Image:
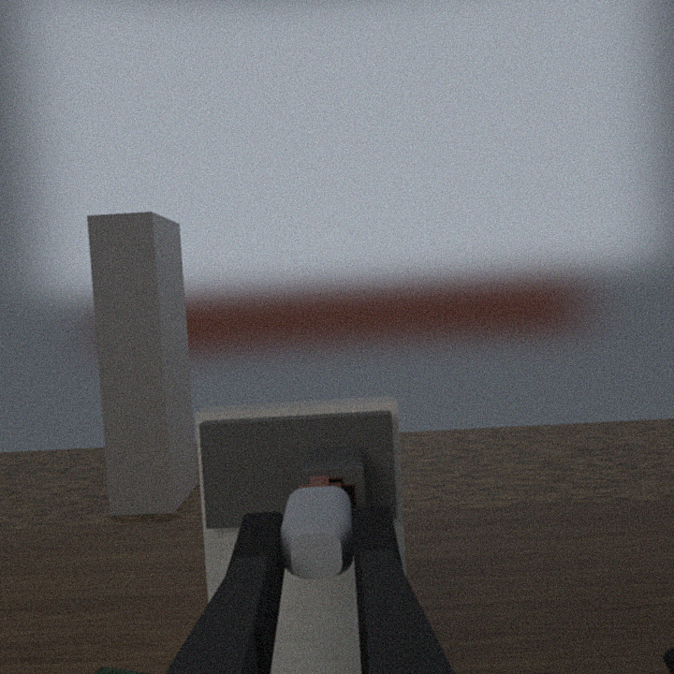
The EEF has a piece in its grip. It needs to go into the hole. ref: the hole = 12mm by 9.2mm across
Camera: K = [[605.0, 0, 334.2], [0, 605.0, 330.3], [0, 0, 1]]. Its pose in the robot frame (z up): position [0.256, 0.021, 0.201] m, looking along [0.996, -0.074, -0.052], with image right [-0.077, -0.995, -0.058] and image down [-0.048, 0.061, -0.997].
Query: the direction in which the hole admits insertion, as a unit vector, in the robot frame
[1.00, -0.08, 0.00]
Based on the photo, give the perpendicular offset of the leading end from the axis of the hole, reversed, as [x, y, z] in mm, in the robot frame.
[-0.3, -3.5, -3.4]
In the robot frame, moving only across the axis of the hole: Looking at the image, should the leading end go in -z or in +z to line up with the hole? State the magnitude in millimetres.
-z, 3.4 mm
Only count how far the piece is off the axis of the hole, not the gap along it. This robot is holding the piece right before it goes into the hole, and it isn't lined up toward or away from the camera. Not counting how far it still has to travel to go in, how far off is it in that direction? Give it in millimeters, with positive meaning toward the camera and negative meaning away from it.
+3.1 mm
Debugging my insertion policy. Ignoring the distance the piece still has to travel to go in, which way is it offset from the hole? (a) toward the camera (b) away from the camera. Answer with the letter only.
a
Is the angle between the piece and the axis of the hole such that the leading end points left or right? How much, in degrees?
0°
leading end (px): (320, 495)
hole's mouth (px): (334, 498)
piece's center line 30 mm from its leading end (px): (317, 538)
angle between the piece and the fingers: 7°
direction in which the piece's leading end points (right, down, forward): [0.00, -0.05, 1.00]
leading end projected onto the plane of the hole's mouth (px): (321, 487)
